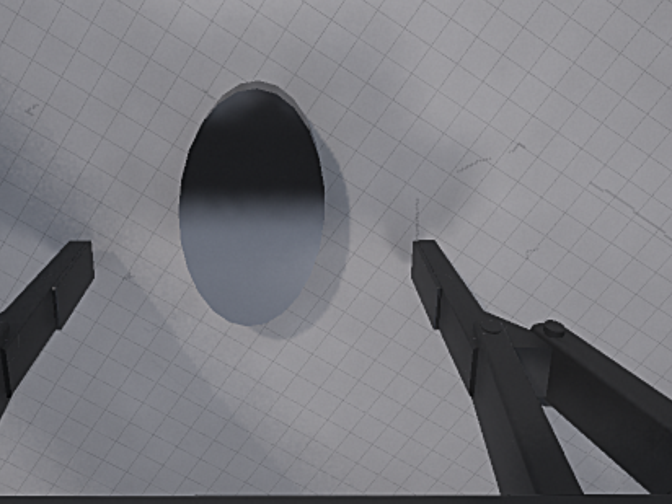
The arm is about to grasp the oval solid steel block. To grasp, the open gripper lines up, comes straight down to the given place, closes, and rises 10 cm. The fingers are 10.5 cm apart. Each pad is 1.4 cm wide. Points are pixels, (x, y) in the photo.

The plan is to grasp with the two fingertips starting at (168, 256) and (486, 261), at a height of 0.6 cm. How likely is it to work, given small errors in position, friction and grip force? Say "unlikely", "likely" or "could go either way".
could go either way
